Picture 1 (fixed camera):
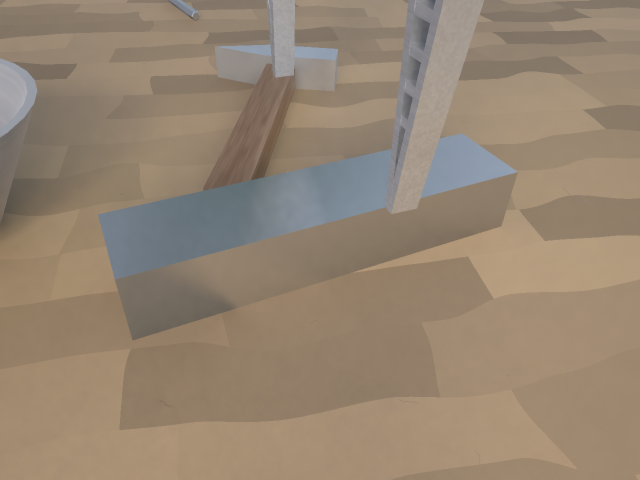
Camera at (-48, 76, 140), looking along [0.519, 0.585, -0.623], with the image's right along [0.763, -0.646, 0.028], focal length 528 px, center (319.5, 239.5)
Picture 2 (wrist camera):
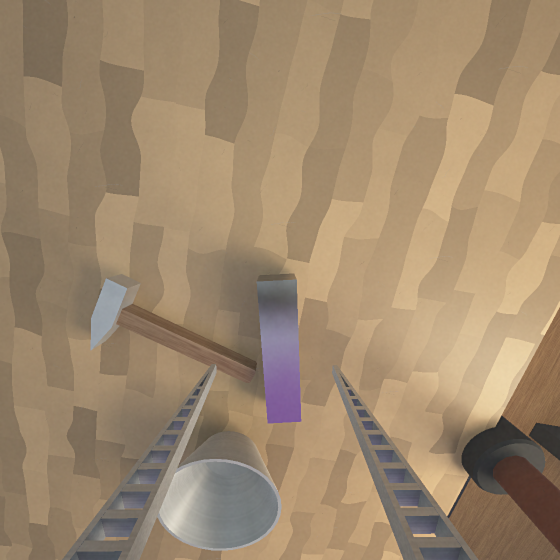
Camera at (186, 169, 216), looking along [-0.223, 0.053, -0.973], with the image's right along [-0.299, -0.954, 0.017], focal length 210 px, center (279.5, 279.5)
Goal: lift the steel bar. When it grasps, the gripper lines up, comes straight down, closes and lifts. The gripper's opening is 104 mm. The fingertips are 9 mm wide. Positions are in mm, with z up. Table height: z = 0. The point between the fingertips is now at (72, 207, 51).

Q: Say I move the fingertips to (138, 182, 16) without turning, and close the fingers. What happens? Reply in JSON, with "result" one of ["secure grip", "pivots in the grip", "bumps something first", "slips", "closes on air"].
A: {"result": "pivots in the grip"}

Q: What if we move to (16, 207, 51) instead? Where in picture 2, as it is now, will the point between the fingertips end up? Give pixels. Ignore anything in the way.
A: (292, 417)

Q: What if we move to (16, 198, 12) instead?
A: (297, 385)
